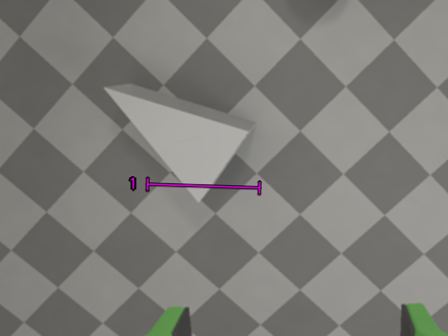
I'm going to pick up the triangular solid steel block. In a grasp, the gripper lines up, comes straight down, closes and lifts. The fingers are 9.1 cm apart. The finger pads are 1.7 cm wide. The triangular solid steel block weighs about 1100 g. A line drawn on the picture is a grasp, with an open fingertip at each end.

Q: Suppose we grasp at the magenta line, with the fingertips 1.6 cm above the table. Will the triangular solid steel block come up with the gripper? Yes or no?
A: No
